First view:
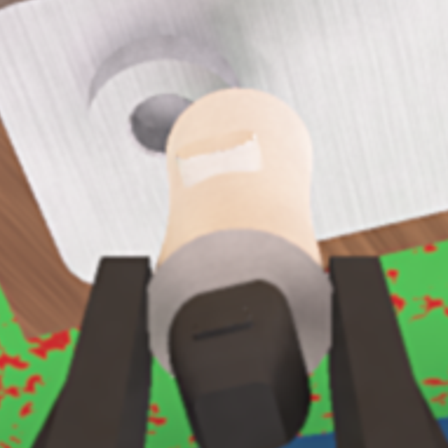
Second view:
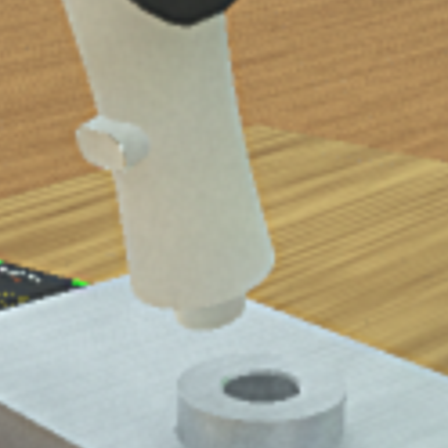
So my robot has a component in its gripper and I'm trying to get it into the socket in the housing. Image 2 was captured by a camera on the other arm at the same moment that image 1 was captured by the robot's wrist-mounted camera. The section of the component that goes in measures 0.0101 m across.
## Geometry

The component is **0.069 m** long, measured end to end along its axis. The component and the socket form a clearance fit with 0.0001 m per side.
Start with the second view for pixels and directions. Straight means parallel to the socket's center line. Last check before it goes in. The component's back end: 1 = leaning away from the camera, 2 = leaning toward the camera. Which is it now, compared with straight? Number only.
2
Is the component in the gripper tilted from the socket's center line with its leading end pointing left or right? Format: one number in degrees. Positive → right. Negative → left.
+11
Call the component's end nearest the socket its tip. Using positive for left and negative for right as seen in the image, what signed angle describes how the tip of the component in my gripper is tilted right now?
-11°
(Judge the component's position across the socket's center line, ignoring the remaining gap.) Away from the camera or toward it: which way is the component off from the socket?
away
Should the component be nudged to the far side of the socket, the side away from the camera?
No
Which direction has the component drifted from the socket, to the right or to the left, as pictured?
It has drifted to the left.
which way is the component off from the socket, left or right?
left
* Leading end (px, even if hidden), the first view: (239, 140)
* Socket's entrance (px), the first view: (166, 126)
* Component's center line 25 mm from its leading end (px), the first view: (239, 214)
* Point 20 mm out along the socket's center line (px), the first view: (169, 213)
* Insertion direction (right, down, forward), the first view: [-0.07, -0.53, 0.84]
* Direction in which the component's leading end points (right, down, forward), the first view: [0.00, -0.31, 0.95]
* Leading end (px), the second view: (211, 311)
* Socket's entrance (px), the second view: (261, 385)
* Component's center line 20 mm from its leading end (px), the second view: (182, 179)
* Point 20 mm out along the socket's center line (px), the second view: (265, 241)
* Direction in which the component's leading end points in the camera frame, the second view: [0.23, 0.74, 0.64]
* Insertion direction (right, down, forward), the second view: [0.03, 0.85, 0.52]
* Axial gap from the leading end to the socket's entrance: 0.0076 m
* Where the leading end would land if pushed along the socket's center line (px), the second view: (210, 362)
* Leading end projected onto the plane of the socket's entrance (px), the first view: (235, 109)
